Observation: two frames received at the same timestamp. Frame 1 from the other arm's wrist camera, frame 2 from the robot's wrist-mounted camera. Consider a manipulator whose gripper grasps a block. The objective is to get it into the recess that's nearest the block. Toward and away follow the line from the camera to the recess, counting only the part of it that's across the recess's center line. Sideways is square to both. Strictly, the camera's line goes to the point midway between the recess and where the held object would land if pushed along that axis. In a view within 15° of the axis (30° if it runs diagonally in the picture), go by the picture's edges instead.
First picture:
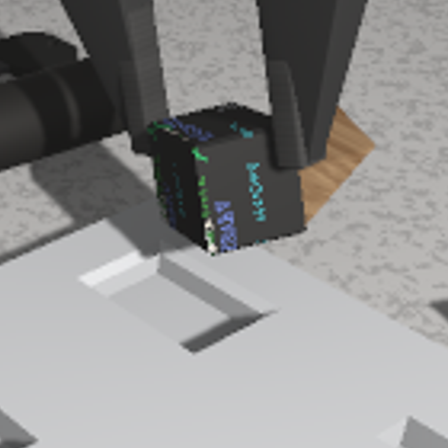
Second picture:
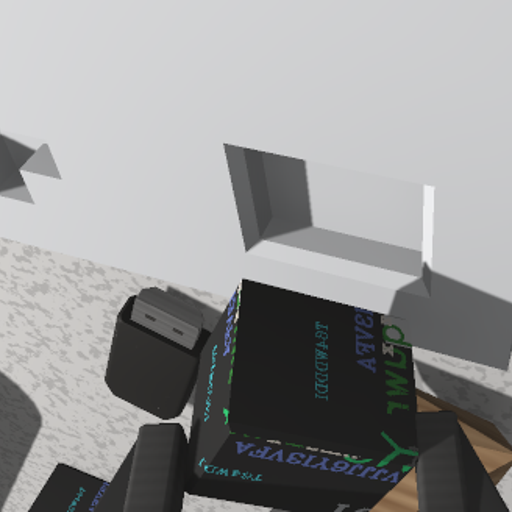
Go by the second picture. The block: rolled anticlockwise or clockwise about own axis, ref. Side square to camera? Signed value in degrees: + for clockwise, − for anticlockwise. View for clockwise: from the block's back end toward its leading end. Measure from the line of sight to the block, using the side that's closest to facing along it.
+21

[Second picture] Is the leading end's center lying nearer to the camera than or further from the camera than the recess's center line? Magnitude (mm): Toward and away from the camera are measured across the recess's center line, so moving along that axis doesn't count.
further, 11.7 mm

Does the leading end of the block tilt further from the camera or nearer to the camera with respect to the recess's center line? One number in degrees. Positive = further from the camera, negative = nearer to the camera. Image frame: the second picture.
+7

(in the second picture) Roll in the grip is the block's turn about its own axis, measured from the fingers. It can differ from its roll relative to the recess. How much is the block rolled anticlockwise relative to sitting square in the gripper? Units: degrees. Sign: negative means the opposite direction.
-27

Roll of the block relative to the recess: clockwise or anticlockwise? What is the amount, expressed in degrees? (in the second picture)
clockwise, 27°

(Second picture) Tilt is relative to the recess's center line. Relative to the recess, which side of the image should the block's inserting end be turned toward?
Right
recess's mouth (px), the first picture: [176, 293]
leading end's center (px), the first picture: [230, 228]
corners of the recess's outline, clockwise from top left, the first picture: [90, 279], [161, 246], [266, 307], [193, 345]
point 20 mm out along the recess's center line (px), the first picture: [190, 208]
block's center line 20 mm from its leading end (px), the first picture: [216, 132]
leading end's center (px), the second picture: [303, 332]
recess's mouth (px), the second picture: [330, 223]
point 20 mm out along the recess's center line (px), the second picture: [276, 335]
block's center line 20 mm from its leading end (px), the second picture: [300, 465]
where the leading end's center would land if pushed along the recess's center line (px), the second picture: [329, 274]
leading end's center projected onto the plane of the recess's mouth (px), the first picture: [221, 274]
